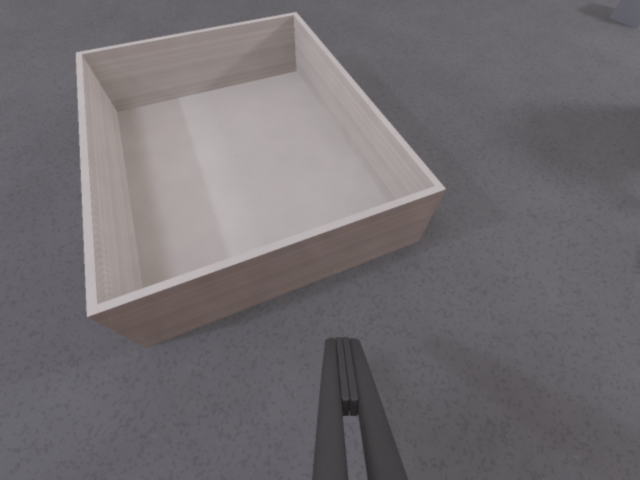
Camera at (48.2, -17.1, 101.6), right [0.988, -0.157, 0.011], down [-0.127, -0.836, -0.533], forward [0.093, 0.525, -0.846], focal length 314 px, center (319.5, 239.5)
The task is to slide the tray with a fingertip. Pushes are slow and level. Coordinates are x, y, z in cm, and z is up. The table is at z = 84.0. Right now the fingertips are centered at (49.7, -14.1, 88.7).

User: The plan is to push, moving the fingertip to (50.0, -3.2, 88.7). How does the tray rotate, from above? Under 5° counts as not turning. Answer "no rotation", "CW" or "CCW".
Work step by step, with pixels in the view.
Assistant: The push goes from (342, 343) to (311, 154).
In the view, it goes mostly up.
The center of mass is at (240, 152). Projected to the push's height, it's at (231, 116).
The push's line passes right of the center of mass.
Pushing up, right of the center of mass, turns it counterclockwise.
Answer: CCW

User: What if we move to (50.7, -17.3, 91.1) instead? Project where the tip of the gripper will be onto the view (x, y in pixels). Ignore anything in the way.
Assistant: (401, 427)

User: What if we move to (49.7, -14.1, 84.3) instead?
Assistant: (336, 364)

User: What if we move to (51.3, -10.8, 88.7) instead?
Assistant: (360, 266)

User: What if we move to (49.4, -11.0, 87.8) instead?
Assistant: (320, 283)
